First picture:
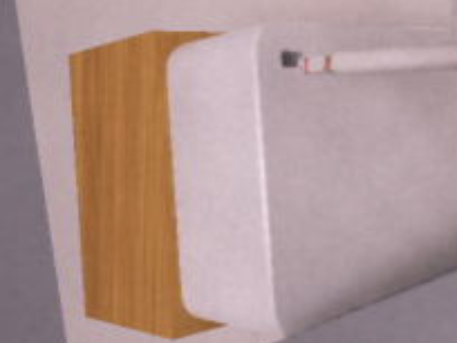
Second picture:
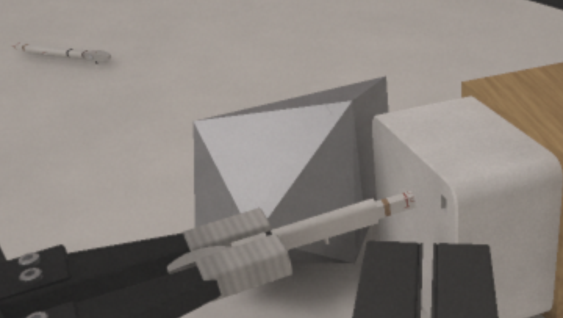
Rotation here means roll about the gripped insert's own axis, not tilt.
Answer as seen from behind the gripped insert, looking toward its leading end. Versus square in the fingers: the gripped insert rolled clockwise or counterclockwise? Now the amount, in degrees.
clockwise, 8.1°
